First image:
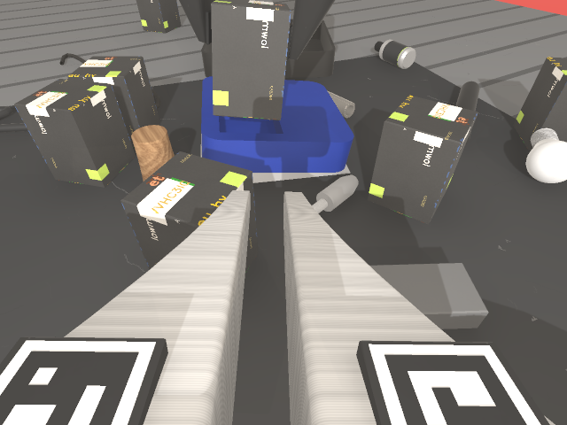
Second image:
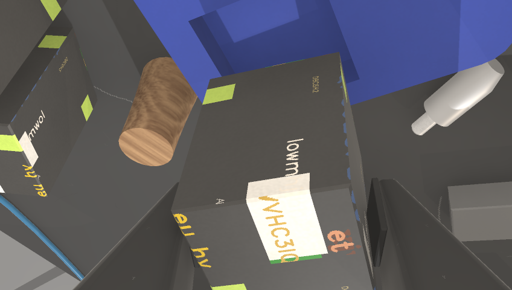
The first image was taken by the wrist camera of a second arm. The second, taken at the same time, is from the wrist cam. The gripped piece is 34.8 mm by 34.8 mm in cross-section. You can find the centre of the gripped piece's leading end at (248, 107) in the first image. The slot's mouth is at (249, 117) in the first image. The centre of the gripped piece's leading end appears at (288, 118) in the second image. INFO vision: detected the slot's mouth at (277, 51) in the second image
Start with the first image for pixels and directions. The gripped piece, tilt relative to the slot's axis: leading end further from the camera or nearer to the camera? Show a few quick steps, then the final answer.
If it were straight, the gripped piece would be seen about 64° from end-on
It's seen about 71° from end-on
Its rear end leans 71 - 64 = 7° further from the camera, so its leading end points nearer to the camera
Answer: nearer
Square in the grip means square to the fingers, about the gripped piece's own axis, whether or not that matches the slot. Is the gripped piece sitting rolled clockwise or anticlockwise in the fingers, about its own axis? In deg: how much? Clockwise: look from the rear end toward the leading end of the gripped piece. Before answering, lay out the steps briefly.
Across its leading end, its midline runs from (218, 105) to (278, 109)
Square in the fingers, that would run from (219, 102) to (278, 112)
So it's rolled about 13° anticlockwise
Answer: 13 degrees anticlockwise
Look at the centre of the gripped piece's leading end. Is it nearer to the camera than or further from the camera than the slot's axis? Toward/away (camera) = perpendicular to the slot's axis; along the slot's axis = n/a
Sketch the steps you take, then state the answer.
The first image: leading end at (248, 107), slot at (249, 117)
The second image: leading end at (288, 118), slot at (277, 51)
Let g be the gap along the axis, d the offset away from the first image's camera, and s the offset to the right in the first image
s ≈ -0.7 mm
In the first image it looks 5.6 mm out along the axis: 0.89 g + 0.46 d = 5.6
In the second image it looks 18.5 mm out along the axis: 0.56 g - 0.8 d - 0.22 s = 18.5
Solving: g = 13.3 mm, d = -13.6 mm
Answer: nearer
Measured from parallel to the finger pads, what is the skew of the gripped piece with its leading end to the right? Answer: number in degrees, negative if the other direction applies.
3
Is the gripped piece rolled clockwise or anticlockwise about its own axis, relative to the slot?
clockwise
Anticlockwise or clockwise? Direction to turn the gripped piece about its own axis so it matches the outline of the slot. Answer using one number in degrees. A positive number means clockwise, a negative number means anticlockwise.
-8
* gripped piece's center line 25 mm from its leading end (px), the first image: (250, 60)
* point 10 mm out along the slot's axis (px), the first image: (250, 102)
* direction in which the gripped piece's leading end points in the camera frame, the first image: [-0.09, 0.83, 0.55]
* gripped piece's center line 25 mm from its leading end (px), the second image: (285, 177)
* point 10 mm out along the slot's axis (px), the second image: (277, 72)
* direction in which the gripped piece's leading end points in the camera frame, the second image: [0.08, -0.61, 0.79]
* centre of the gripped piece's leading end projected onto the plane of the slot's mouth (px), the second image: (287, 89)
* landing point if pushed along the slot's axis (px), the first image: (247, 128)
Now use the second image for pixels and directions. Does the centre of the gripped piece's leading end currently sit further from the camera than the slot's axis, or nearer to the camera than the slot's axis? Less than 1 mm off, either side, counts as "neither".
further
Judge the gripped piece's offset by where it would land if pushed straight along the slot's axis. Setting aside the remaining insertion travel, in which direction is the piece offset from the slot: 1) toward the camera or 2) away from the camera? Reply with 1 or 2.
2
